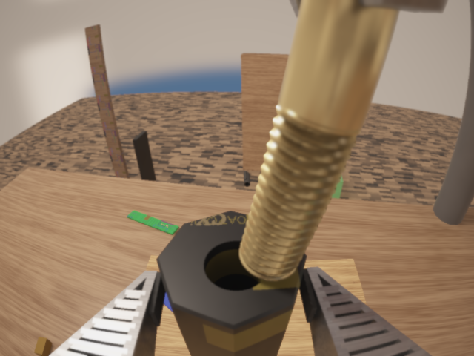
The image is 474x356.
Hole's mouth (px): x=236, y=263
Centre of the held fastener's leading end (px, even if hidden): x=268, y=257
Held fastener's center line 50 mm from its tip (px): x=321, y=110
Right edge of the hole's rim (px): x=269, y=265
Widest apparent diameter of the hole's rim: 66 px
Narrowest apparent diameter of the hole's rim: 50 px
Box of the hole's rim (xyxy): [203, 240, 269, 290]
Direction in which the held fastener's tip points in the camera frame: [-0.17, 0.81, 0.57]
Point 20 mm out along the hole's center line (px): x=236, y=217
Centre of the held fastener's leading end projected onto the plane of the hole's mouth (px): x=267, y=260
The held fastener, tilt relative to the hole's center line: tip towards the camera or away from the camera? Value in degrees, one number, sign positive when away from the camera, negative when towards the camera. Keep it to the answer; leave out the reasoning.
2
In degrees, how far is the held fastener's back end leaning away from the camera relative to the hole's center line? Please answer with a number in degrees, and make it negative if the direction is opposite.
-2
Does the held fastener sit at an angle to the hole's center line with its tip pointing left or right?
Left
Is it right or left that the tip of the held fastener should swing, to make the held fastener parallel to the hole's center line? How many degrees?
Right, 10°
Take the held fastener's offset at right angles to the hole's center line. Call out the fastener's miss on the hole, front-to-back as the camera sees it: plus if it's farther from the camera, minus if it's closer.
+2.1 mm
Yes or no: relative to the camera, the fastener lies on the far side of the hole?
Yes
